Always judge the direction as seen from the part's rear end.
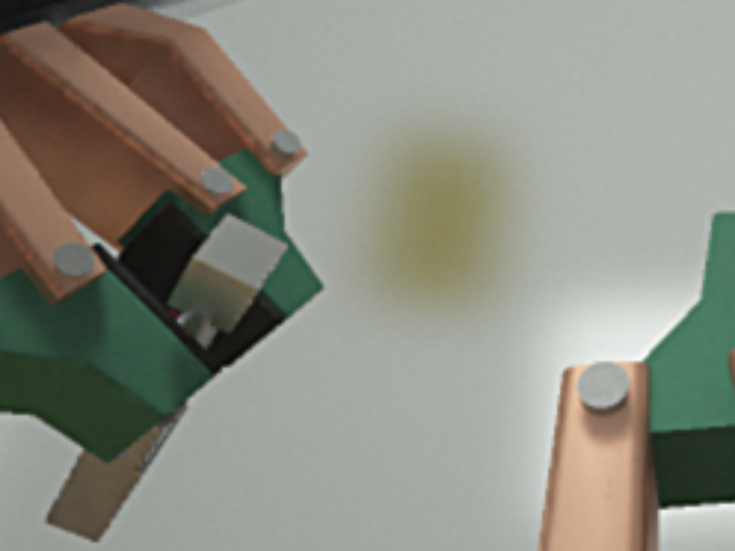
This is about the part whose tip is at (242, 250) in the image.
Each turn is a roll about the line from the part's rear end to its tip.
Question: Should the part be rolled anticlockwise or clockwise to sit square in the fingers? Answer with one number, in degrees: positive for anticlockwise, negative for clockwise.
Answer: 15.7

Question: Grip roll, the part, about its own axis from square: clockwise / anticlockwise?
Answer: Clockwise

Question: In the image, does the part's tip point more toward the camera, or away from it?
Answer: Toward
